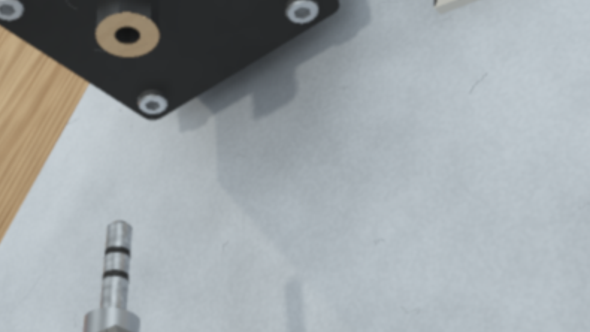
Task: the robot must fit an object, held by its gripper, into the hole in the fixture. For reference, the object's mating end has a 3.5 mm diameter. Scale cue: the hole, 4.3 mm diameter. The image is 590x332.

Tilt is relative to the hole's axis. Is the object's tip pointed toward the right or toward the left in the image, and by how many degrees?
Toward the right, 2°
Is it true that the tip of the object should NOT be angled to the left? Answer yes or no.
no
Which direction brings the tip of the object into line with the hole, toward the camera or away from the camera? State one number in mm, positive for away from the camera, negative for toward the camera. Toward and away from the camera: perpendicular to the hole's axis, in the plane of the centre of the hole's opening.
+0.6
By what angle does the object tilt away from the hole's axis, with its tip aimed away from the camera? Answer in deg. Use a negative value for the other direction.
-2
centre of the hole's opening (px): (127, 35)
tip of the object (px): (120, 225)
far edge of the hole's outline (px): (127, 44)
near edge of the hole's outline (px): (127, 26)
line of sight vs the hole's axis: 46°
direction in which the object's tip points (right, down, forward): [0.04, -0.78, 0.62]
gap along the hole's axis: 36.5 mm
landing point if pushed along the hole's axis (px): (128, 32)
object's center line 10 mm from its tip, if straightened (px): (117, 290)
